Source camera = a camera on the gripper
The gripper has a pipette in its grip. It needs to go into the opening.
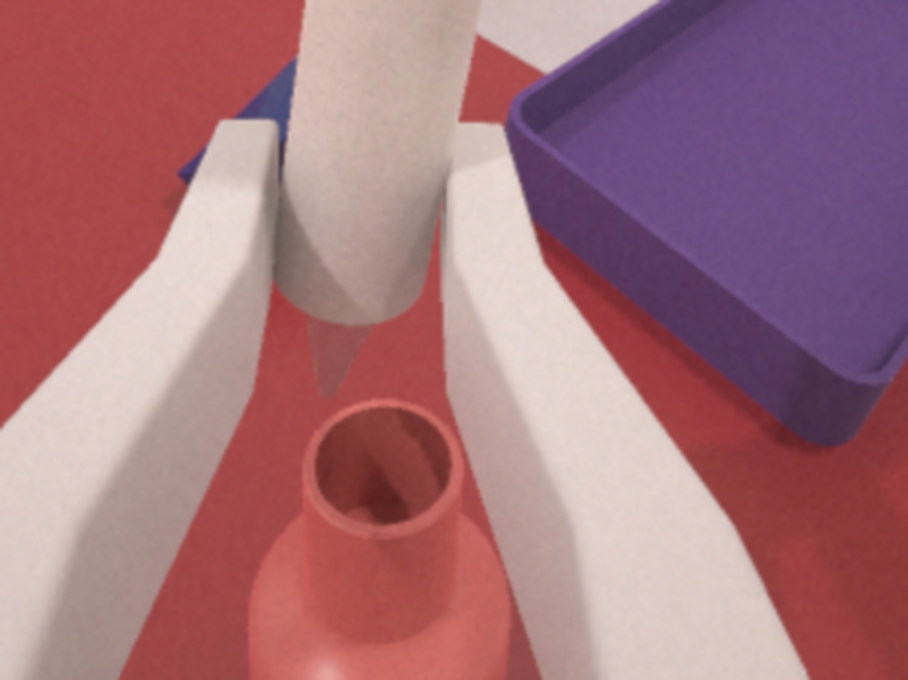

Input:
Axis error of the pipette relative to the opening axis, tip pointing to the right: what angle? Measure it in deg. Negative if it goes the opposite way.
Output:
-7.5
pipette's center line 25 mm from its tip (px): (354, 235)
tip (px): (327, 390)
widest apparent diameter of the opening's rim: 138 px
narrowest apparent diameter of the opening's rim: 118 px
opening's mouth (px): (383, 462)
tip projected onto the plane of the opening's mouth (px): (328, 460)
